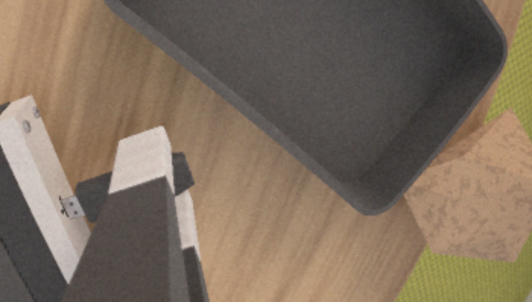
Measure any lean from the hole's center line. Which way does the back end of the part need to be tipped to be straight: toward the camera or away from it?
The back end needs to be tipped away from the camera.
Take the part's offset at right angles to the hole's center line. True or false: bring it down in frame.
False
